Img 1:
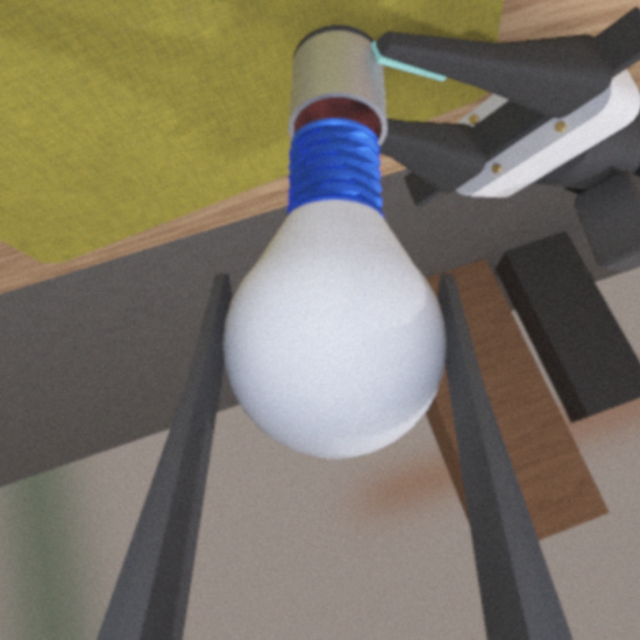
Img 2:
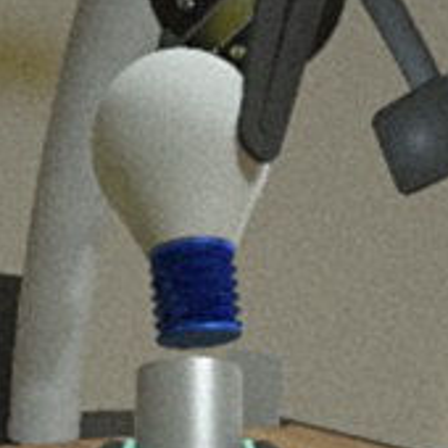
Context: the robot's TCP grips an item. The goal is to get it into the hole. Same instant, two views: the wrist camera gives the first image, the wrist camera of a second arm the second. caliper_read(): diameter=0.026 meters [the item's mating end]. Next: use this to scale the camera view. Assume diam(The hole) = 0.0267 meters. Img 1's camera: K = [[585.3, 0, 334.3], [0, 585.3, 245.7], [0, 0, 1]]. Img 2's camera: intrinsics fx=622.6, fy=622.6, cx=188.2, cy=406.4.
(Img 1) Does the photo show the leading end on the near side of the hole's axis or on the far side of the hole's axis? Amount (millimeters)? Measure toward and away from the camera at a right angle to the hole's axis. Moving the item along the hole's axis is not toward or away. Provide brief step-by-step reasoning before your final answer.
Img 1: leading end at (334, 144), hole at (337, 130)
Img 2: leading end at (199, 340), hole at (188, 371)
Let g be the gap along the axis, d the offset away from img 1's camera, and s the offset to the right in img 1
s ≈ -1.0 mm
In img 1 it looks 3.9 mm out along the axis: 0.72 g + 0.7 d = 3.9
In img 2 it looks 8.9 mm out along the axis: 0.97 g + 0.15 d + 0.19 s = 8.9
Solving: g = 10.1 mm, d = -4.8 mm
=> 4.8 mm to the near side

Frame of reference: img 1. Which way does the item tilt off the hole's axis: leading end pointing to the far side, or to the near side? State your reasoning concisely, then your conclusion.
Leading end at (334, 144)
50 mm back along its center line: (334, 311)
If it were straight, that would be at (334, 301)
The difference has a component of 11.6 px to the far side
At about 1.9 px/mm, that's 11.6 / 1.9 = 6.1 mm
Its rear end leans asin(6.1 / 50) = 7° that way, so its leading end points to the near side
=> near side

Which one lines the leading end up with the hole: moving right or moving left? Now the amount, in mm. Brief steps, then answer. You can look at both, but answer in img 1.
Leading end at (334, 144), hole at (337, 130)
Gap along the axis ≈ 10.1 mm
Pushed straight in, it lands at (334, 118)
Its miss has a component of 3.3 px left
Scale that way ≈ 3.38 px/mm
Offset = 3.3 / 3.38 = 1.0 mm
=> 1.0 mm right
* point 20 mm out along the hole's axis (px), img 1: (338, 182)
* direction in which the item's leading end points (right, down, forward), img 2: [0.10, 0.99, -0.12]
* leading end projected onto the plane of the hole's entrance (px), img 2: (199, 374)
